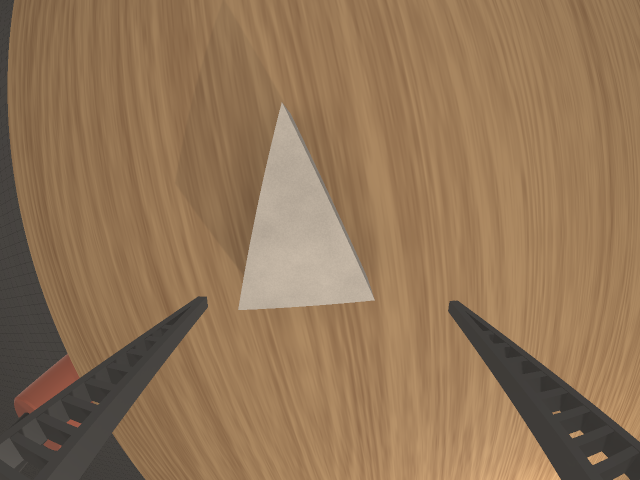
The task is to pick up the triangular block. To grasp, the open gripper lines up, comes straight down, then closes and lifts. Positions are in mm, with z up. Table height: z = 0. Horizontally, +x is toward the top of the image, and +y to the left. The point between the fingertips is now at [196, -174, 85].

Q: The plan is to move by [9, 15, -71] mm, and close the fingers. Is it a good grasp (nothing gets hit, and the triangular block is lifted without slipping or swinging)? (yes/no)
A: yes
